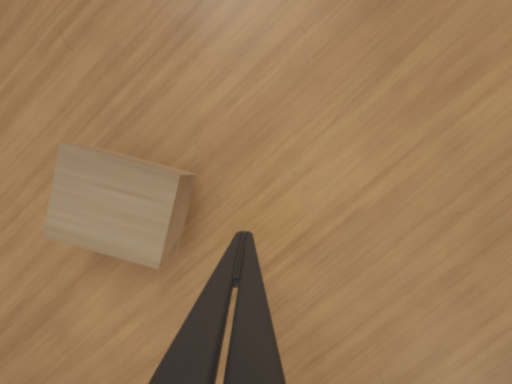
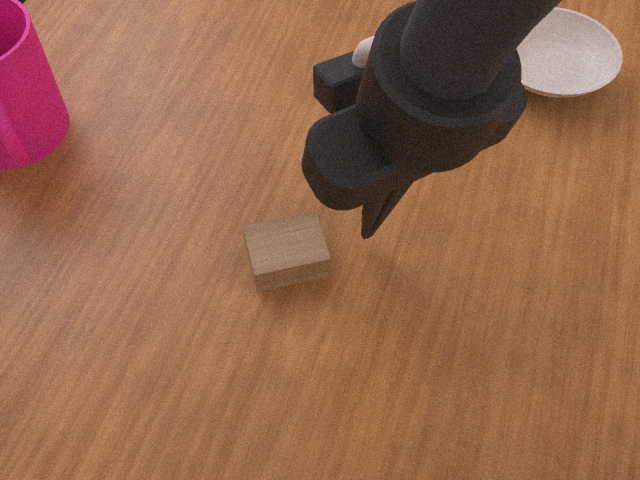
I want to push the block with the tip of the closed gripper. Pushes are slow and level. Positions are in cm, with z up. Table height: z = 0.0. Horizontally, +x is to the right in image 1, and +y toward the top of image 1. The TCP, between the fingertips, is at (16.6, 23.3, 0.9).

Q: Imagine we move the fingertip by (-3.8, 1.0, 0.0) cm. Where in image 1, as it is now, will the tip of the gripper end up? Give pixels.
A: (166, 213)

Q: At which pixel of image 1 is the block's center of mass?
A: (125, 203)

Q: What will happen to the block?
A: It slides along with almost no turn.
